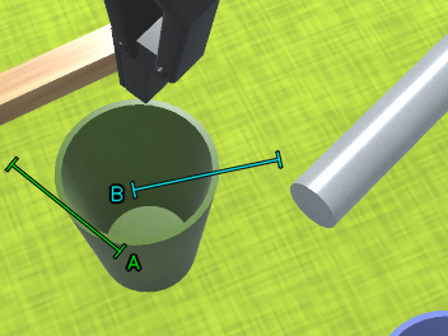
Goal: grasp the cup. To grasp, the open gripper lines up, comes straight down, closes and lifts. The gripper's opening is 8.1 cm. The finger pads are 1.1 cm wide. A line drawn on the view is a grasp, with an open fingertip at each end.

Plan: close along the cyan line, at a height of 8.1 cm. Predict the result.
It's held firmly, and lifts cleanly.
